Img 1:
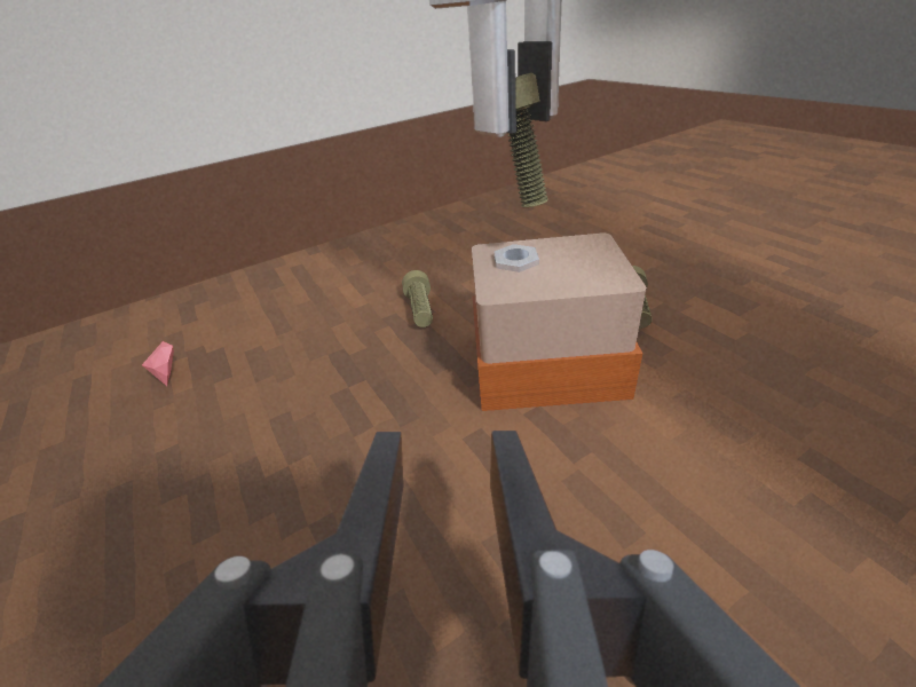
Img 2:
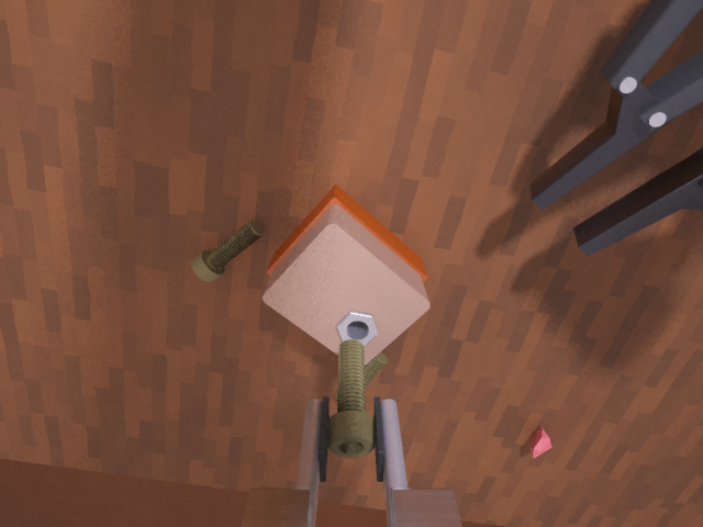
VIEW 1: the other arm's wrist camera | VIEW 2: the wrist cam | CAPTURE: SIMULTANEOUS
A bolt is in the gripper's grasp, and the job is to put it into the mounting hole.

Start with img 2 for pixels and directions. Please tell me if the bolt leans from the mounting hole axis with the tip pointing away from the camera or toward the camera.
toward

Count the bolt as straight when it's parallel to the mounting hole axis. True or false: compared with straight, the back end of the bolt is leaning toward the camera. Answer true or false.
false

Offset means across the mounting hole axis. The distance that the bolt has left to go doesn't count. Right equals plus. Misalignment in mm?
-2.7 mm

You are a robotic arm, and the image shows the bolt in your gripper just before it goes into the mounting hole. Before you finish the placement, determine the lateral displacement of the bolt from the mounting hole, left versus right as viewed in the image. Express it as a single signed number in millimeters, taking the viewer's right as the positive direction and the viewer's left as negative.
-2.7 mm

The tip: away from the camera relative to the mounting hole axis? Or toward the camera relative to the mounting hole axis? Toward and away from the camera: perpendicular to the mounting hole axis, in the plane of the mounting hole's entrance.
toward

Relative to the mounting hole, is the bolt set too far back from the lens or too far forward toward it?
Too far forward toward the lens, 6.7 mm.
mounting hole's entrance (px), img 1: (516,254)
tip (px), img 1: (534,203)
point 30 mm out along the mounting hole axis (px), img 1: (515,177)
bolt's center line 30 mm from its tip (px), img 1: (517,113)
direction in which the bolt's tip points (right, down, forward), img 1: [0.26, 0.86, 0.43]
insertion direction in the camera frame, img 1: [0.09, 0.79, 0.61]
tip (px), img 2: (351,346)
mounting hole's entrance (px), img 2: (357,330)
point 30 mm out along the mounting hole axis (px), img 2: (358,375)
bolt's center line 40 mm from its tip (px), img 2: (351,447)
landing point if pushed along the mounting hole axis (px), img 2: (351,317)
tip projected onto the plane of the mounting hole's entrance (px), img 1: (534,256)

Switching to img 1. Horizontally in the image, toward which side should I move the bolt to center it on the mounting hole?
The left.

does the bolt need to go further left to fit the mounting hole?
yes
